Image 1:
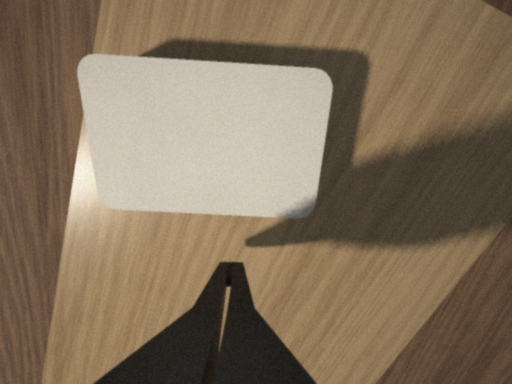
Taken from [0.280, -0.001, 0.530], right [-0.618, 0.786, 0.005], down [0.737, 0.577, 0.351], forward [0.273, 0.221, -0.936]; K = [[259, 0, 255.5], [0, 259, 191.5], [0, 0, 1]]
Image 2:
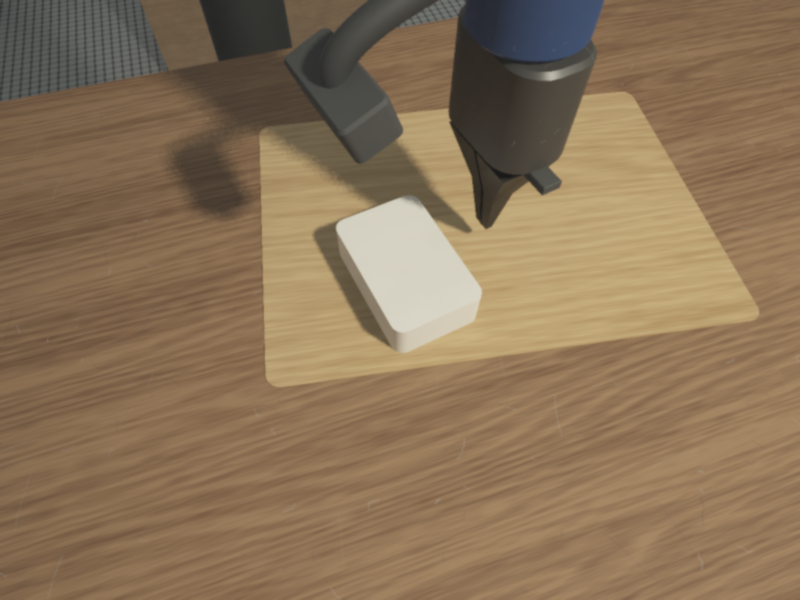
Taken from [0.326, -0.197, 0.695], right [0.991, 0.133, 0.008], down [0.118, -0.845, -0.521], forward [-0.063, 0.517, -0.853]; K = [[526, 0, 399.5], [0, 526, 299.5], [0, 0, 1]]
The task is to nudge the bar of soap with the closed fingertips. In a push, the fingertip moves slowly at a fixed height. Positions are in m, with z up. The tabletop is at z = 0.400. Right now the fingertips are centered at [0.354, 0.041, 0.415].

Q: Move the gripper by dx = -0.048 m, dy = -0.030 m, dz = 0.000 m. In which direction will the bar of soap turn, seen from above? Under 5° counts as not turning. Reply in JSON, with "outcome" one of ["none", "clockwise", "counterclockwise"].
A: {"outcome": "counterclockwise"}

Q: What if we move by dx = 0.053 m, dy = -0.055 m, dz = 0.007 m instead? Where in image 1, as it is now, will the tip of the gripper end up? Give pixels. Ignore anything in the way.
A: [83, 287]

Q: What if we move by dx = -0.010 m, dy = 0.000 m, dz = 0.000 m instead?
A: [243, 251]

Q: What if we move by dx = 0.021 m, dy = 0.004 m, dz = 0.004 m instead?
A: [213, 299]
